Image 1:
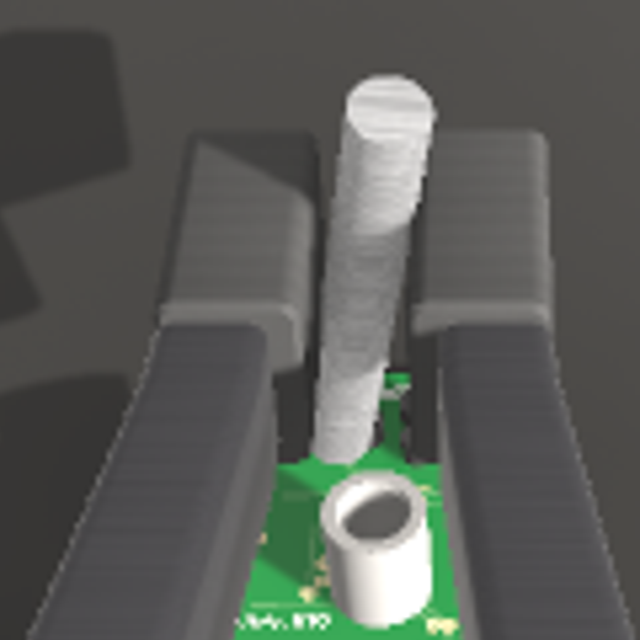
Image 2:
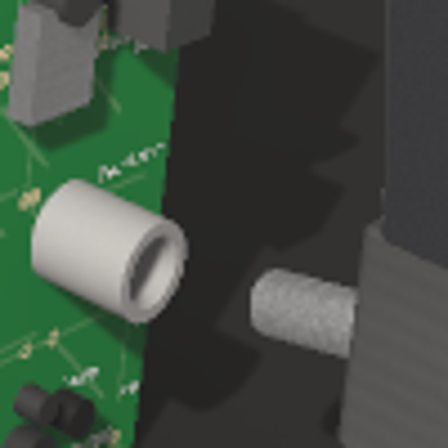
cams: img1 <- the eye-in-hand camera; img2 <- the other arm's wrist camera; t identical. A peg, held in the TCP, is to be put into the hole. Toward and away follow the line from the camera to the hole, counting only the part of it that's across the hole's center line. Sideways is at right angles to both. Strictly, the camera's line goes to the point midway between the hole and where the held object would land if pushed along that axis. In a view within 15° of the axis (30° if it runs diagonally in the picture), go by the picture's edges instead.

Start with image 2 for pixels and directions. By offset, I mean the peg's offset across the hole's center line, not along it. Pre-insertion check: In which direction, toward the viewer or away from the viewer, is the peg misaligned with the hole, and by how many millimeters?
Away from the viewer, 1 mm

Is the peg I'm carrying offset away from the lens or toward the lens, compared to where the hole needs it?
It's offset away from the lens.

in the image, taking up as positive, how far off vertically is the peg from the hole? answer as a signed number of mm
+2 mm

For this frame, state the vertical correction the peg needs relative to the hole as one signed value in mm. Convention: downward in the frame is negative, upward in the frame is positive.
-2 mm

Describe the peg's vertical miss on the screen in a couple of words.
Too far up

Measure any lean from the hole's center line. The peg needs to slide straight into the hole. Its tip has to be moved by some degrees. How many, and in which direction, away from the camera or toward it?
16 degrees, toward the camera.

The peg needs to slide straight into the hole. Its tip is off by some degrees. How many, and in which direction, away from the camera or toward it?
16 degrees, away from the camera.

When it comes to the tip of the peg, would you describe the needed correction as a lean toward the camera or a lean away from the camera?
Toward

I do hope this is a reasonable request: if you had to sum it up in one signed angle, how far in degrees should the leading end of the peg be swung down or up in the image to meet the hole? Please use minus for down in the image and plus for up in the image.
+7°

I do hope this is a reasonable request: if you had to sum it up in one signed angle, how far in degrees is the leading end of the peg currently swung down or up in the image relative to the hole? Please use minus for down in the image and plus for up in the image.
-7°
